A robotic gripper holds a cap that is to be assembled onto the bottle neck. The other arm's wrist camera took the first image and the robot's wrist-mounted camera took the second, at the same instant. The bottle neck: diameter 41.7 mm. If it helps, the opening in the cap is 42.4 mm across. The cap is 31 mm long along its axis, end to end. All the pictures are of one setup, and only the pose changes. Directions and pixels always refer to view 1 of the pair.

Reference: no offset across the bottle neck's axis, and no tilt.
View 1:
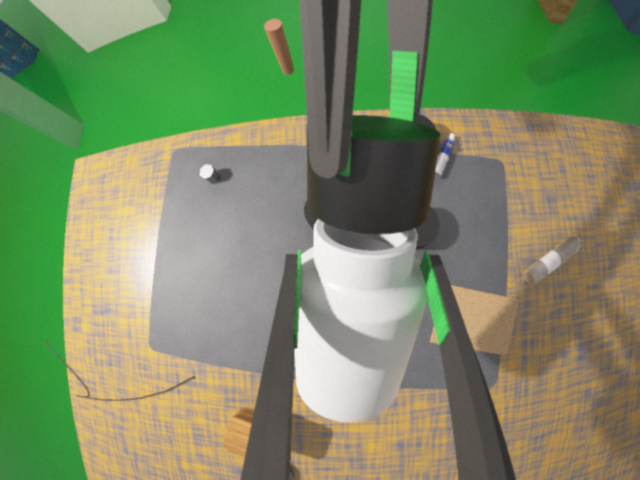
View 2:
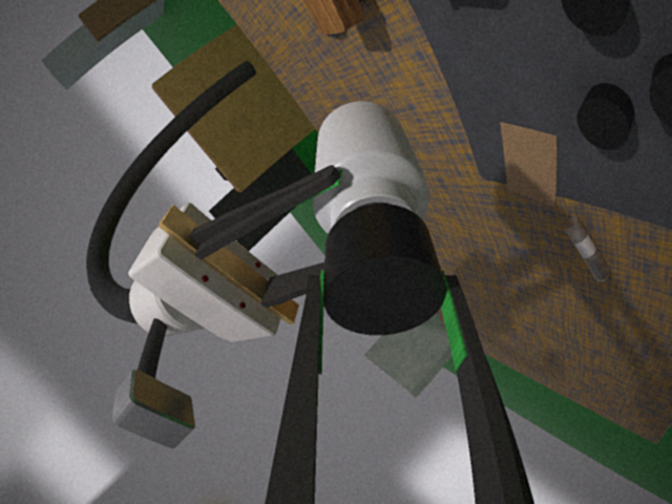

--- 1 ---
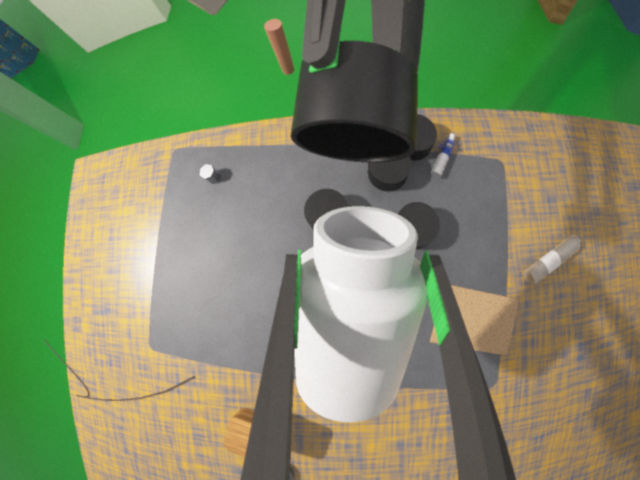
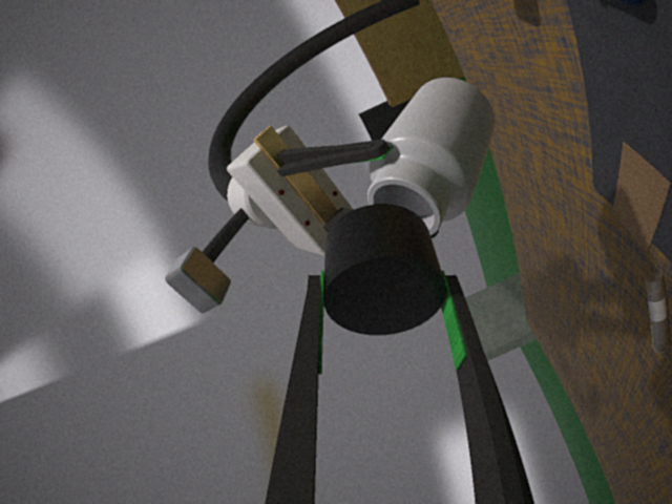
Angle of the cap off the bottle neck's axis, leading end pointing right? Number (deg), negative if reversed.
-2
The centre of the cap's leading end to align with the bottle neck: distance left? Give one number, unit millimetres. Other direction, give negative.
-7.2
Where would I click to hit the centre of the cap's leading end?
x=352, y=144
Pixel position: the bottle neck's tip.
x=366, y=227
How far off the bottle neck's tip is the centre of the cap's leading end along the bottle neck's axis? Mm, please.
32.1 mm

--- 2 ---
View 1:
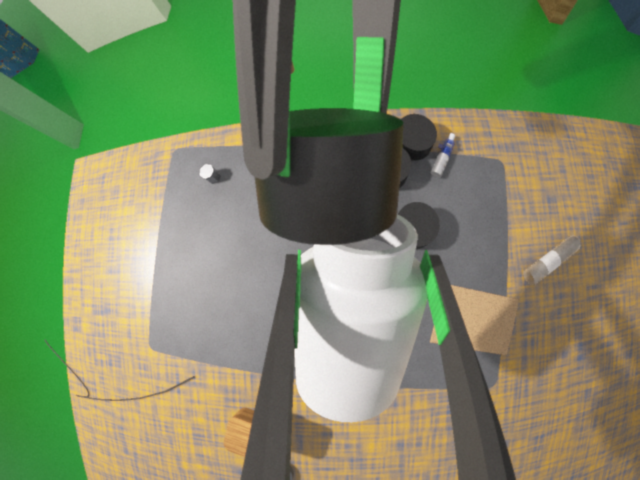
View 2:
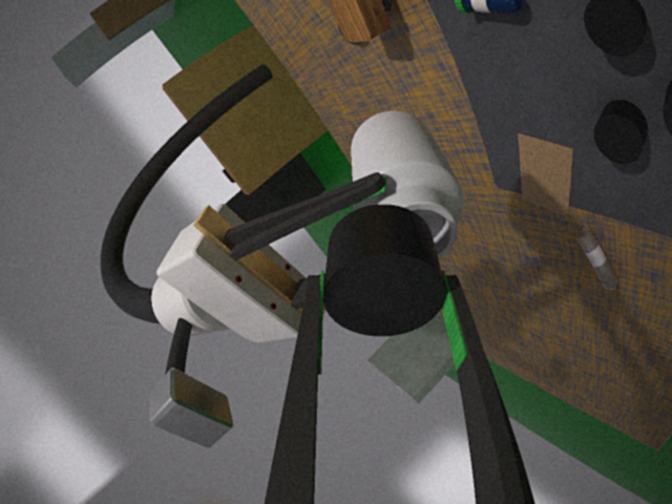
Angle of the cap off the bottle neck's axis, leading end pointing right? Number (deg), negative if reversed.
2
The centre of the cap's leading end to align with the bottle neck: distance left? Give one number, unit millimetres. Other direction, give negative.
-14.4
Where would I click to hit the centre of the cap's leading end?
x=328, y=208
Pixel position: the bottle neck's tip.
x=366, y=227
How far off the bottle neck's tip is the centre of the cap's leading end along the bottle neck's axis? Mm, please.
14.1 mm

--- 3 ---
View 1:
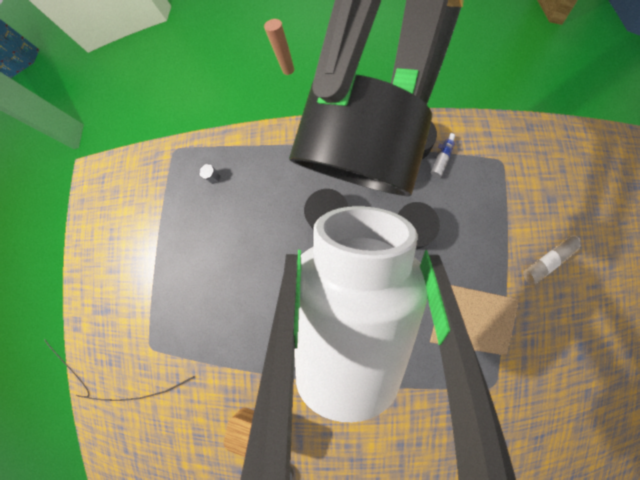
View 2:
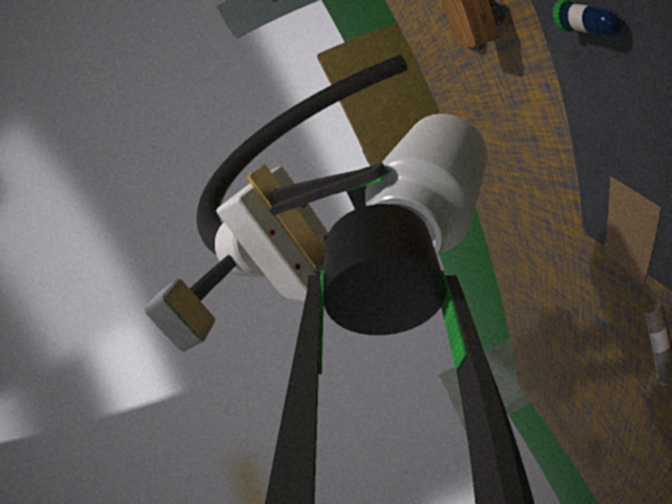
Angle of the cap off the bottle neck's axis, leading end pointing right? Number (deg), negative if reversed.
-13
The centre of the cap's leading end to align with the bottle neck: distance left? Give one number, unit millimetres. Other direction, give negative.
-7.5
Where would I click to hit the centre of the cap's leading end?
x=349, y=177
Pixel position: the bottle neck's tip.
x=366, y=227
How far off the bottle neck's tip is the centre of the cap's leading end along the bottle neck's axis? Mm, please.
20.9 mm
